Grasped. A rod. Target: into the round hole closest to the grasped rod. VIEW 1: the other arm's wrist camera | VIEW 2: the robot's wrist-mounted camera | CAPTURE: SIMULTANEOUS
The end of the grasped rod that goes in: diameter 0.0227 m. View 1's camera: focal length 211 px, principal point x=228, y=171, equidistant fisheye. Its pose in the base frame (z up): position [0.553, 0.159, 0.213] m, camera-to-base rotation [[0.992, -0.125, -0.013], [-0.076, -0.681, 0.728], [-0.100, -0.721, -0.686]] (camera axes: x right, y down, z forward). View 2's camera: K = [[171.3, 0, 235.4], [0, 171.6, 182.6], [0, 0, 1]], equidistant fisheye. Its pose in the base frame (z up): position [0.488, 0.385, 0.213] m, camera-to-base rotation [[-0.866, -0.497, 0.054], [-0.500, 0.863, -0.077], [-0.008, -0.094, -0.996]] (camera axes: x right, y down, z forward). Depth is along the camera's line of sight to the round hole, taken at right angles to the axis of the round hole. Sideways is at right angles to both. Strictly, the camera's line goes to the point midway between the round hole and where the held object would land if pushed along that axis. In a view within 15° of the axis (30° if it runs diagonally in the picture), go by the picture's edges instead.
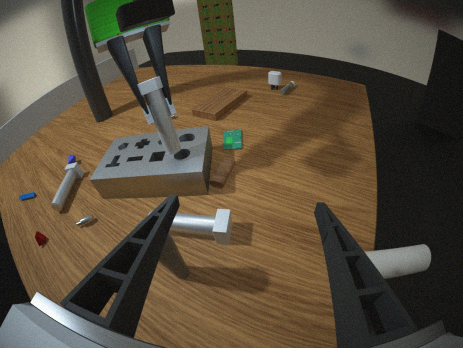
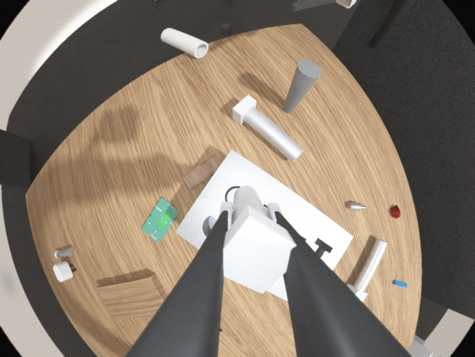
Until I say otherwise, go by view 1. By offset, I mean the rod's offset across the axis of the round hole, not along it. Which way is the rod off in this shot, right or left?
It's off to the left.
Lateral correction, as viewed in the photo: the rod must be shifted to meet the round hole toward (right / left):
Right
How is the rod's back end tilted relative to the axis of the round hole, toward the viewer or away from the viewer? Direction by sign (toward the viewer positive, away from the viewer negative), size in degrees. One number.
-15.7
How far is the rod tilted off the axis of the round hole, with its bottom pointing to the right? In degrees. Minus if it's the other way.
3.6
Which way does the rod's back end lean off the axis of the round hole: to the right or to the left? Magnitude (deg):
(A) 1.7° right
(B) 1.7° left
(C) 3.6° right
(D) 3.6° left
D
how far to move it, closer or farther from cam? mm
farther, 2.3 mm
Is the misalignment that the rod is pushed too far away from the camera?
No
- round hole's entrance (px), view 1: x=182, y=154
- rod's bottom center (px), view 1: x=174, y=151
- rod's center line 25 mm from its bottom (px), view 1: x=167, y=134
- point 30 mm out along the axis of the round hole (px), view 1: x=176, y=135
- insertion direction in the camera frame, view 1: [0.10, 0.72, 0.69]
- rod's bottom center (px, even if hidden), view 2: x=245, y=197
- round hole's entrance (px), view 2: x=236, y=197
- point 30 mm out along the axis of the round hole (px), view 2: x=236, y=197
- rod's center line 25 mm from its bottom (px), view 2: x=247, y=205
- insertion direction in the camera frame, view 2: [0.01, 0.09, 1.00]
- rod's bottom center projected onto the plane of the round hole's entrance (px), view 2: x=245, y=197
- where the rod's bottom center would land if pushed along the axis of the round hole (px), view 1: x=176, y=156
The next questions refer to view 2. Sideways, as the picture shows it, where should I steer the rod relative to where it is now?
Further left
